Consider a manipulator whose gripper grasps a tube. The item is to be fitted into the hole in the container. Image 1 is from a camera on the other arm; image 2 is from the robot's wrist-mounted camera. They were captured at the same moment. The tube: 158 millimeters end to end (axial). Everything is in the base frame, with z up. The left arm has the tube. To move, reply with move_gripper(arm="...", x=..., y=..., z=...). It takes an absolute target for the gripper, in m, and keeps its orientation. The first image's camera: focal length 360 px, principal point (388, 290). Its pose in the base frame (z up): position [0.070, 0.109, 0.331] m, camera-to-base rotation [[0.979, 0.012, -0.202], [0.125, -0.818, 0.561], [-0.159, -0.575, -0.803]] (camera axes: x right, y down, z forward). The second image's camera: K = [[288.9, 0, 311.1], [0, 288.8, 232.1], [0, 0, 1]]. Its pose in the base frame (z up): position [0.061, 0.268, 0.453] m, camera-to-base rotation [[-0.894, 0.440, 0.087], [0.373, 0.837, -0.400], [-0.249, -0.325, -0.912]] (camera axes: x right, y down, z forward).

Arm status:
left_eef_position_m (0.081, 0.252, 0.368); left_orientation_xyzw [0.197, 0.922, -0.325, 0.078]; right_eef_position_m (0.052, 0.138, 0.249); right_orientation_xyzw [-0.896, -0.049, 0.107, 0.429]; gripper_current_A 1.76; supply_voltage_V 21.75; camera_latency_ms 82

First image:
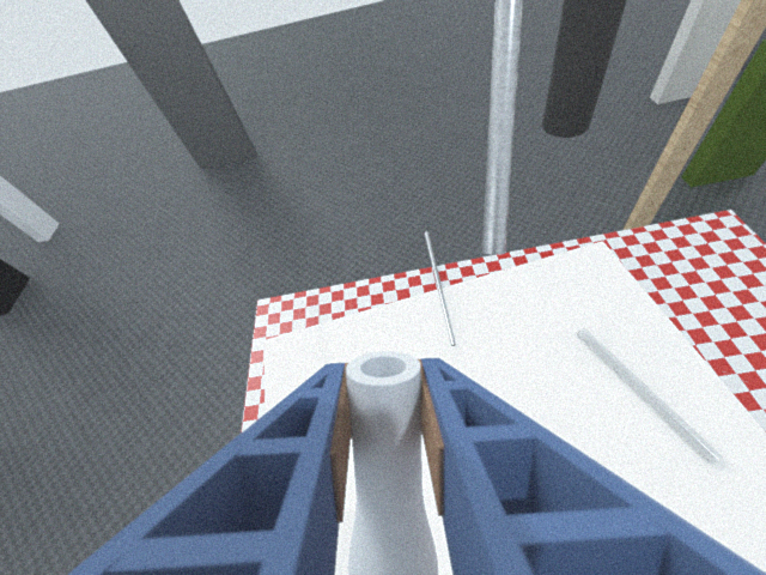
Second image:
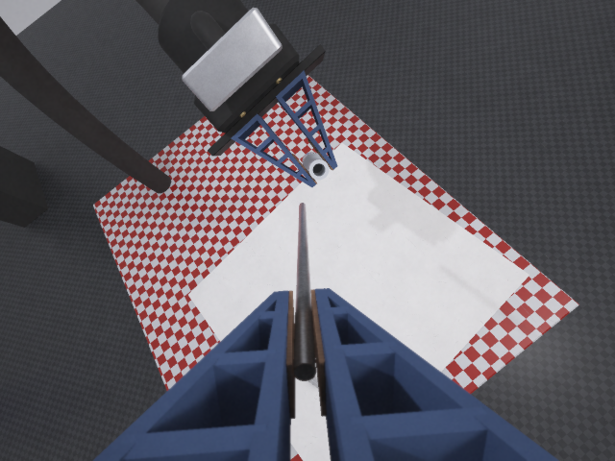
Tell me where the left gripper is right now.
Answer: (0.081, 0.252, 0.368)
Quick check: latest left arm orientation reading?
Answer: [0.197, 0.922, -0.325, 0.078]
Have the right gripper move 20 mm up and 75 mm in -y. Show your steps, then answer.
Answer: Now at (0.052, 0.138, 0.249)
Move by (0.000, -0.075, 0.020)
x: 0.052 + 0.000 = 0.052
y: 0.138 - 0.075 = 0.063
z: 0.249 + 0.020 = 0.269
Final answer: move_gripper(arm="right", x=0.052, y=0.063, z=0.269)
